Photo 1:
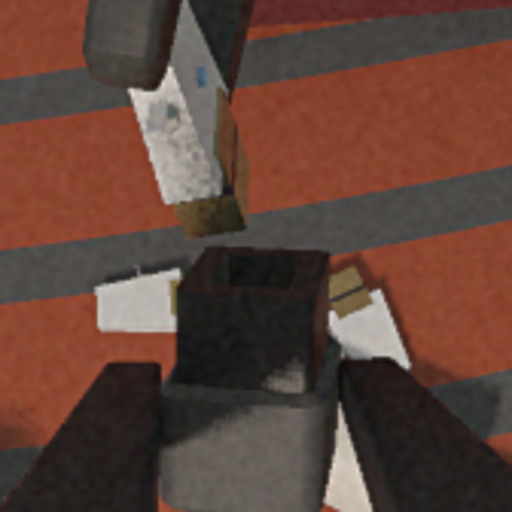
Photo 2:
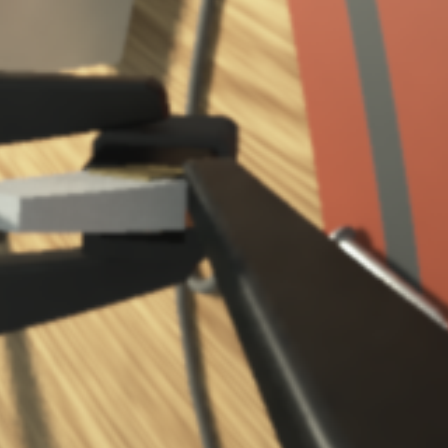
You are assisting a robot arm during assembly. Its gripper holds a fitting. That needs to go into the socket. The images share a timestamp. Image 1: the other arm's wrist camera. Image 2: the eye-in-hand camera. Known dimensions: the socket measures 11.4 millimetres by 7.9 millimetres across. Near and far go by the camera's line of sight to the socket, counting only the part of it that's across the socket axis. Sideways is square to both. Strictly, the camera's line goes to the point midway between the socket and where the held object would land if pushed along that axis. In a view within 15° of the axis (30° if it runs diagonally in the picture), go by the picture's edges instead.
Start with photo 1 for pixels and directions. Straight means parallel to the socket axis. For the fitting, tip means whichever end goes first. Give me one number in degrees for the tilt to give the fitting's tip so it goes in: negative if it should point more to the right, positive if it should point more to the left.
+15°
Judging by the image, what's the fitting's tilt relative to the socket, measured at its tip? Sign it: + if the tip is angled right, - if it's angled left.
15°
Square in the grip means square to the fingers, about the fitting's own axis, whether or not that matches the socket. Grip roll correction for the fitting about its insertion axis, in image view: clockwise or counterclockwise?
counterclockwise
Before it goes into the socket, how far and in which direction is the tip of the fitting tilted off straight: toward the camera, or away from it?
31° away from the camera
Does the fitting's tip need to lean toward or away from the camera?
It needs to lean toward the camera.
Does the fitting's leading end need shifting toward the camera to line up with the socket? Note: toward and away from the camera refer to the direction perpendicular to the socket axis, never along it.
yes
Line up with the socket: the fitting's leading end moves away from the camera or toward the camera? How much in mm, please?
6.8 mm toward
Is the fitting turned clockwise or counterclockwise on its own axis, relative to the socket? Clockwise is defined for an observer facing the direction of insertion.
counterclockwise
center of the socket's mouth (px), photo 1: (257, 270)
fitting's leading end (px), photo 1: (219, 203)
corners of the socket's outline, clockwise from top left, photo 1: (228, 253), (302, 257), (289, 288), (208, 284)
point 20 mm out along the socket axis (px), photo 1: (260, 77)
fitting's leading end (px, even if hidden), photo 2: (183, 193)
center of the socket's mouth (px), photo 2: (143, 214)
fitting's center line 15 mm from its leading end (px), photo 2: (96, 201)
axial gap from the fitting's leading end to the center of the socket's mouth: 5.5 mm
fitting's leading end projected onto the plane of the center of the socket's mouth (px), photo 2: (189, 180)
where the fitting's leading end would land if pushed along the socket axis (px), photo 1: (219, 252)
